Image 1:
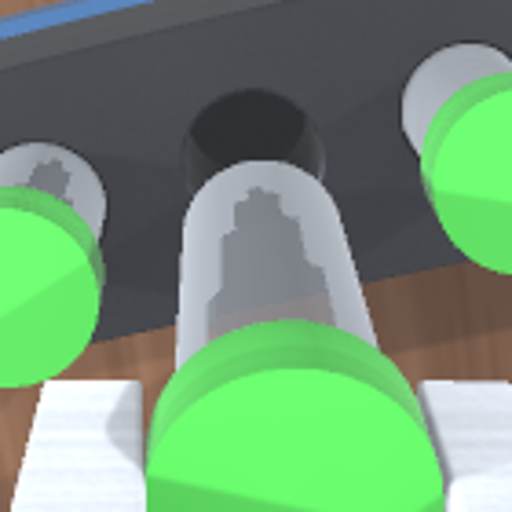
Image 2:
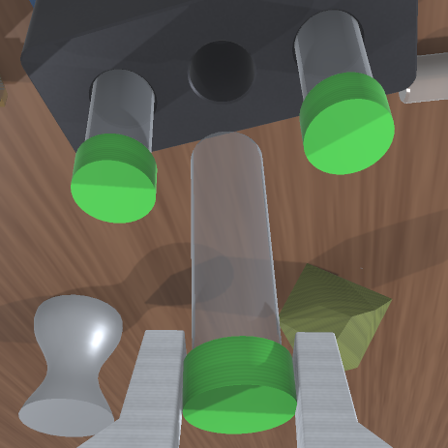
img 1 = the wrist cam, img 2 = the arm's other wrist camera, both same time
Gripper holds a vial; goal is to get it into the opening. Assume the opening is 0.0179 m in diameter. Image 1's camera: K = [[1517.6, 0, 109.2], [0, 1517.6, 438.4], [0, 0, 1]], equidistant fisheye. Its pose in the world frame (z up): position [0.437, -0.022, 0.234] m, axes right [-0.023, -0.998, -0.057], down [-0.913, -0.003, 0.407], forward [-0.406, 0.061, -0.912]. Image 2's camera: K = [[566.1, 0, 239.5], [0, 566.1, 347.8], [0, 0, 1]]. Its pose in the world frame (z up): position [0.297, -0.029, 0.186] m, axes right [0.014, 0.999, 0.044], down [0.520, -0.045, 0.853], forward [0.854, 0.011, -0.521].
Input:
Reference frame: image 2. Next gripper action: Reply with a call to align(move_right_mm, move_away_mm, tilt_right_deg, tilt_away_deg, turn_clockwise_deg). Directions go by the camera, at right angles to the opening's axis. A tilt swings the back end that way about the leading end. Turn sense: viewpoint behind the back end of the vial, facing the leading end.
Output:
align(-0.1, 0.2, 0, 0, 0)

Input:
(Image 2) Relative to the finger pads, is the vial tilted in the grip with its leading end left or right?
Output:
Left

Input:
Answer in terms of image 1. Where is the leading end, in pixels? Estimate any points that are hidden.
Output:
(262, 235)

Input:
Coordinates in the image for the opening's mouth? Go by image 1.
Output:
(253, 159)

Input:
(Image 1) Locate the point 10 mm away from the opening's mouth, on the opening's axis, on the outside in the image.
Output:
(255, 177)

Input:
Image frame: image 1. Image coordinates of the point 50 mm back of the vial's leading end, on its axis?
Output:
(282, 414)

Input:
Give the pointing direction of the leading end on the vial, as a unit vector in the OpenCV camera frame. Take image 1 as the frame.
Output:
[0.06, -0.40, 0.91]

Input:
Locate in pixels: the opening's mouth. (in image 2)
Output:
(222, 73)

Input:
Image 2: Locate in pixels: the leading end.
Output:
(226, 158)

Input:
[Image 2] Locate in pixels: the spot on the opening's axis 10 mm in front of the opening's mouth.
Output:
(223, 96)

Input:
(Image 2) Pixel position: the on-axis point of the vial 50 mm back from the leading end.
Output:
(236, 333)

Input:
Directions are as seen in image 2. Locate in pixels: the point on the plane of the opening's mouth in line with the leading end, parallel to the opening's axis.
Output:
(222, 73)

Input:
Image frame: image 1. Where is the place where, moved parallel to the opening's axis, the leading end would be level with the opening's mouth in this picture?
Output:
(252, 161)
